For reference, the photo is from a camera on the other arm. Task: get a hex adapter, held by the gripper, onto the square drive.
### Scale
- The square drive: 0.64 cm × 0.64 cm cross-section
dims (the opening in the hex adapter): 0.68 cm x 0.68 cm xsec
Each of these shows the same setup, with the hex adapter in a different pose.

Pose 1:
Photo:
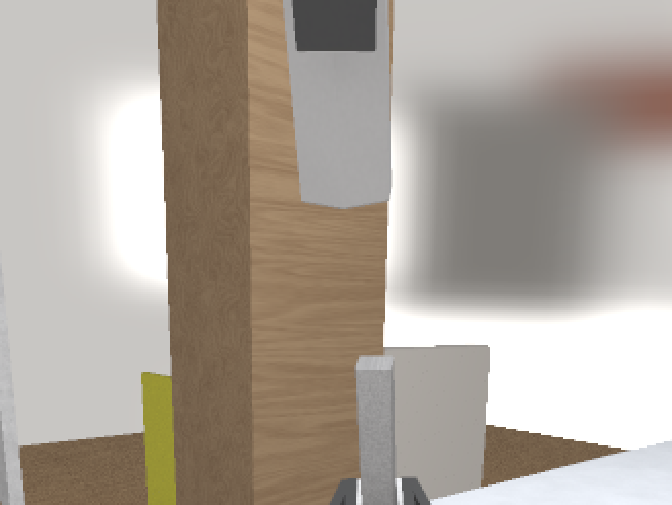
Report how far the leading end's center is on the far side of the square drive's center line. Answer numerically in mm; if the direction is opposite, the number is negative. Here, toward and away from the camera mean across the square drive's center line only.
-1.4

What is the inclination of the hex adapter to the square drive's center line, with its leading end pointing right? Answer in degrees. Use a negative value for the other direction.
+0.7

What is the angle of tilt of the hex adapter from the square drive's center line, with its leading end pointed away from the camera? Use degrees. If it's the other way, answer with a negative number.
+7.1

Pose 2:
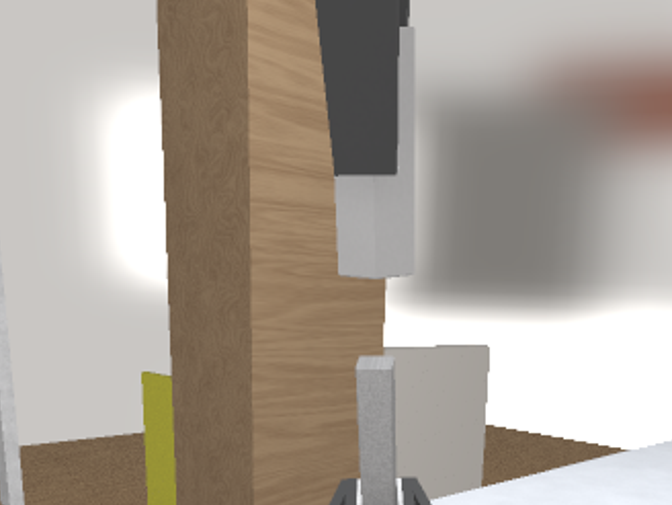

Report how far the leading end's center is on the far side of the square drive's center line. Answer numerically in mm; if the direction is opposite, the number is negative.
+12.1

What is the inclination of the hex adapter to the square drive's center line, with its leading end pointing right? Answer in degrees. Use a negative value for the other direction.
-0.4

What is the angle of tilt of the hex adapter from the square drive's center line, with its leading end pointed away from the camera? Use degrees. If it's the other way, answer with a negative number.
-4.6

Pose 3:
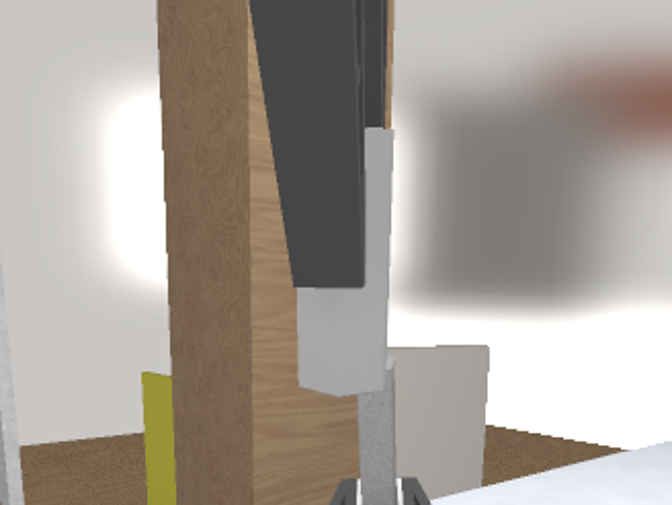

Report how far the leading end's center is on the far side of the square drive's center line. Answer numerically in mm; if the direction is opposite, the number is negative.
-10.3

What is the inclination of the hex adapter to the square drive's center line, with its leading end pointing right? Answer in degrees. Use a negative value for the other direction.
-3.1

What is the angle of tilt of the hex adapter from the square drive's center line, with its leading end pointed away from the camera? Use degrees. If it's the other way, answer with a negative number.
-4.0

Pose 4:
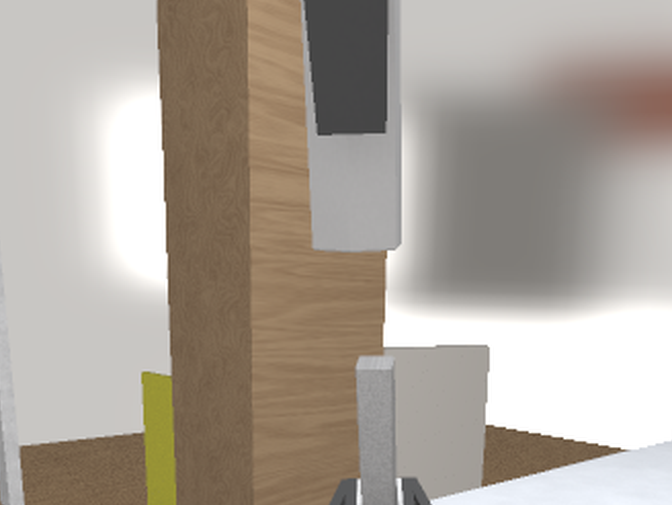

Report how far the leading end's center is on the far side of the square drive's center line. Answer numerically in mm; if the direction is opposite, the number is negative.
+0.5

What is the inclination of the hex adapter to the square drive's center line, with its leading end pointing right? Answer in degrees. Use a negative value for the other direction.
-0.7

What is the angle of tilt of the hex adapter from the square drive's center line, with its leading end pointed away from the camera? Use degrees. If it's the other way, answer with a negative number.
-7.4

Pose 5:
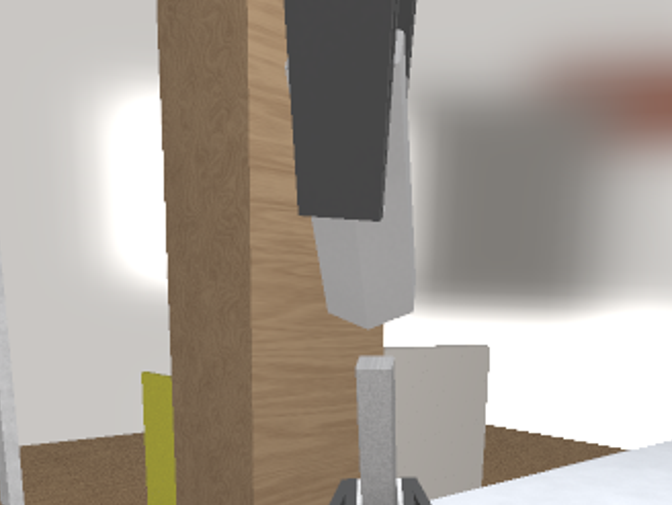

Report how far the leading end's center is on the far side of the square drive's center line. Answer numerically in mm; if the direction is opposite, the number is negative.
-6.4

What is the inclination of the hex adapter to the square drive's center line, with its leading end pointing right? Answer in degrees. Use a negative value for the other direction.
+3.6

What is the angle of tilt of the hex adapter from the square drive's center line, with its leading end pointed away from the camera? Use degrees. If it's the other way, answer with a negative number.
+24.3

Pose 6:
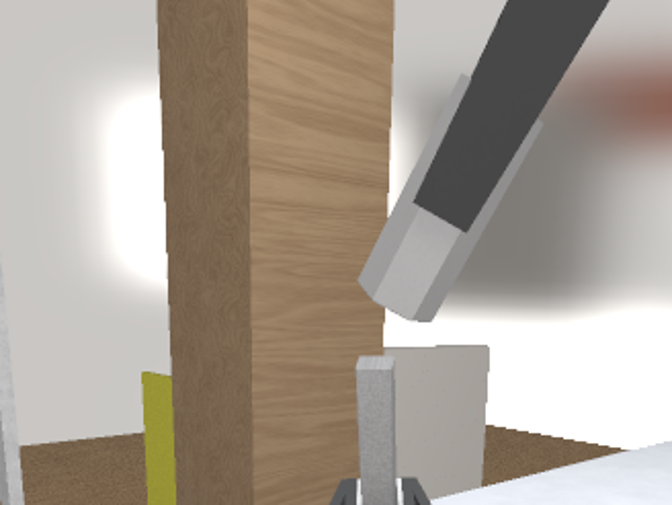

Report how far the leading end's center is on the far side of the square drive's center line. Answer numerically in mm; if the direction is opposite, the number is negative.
+10.6

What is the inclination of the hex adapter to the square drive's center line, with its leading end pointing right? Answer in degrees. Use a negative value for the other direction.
-28.8
